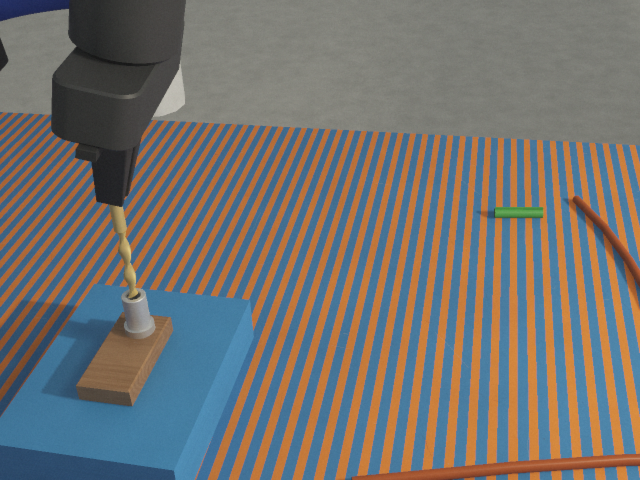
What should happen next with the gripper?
It's lined up and straight, so guide it straight in.
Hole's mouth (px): (133, 295)
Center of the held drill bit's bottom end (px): (133, 294)
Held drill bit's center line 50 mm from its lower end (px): (120, 228)
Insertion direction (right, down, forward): [0.04, 0.83, 0.56]
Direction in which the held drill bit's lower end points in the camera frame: [0.03, 0.83, 0.56]
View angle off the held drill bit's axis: 53 degrees
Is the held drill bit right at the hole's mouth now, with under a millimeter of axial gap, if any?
Yes
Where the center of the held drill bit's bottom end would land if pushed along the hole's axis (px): (133, 295)
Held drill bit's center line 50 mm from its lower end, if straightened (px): (119, 228)
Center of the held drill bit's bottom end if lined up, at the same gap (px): (133, 294)
